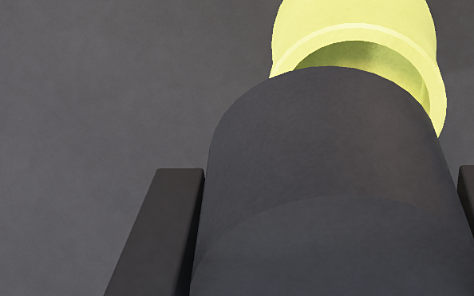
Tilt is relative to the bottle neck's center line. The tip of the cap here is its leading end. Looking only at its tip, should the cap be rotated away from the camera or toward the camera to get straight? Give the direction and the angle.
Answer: Away from the camera, 8°
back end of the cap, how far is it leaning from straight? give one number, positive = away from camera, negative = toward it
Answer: +8°
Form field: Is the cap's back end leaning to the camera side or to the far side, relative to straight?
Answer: The back end leans 8° to the far side.
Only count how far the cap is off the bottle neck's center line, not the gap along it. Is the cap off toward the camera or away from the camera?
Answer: away from the camera
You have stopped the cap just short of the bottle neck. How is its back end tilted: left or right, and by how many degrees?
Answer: Right, 6°
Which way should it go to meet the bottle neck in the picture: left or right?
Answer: Right
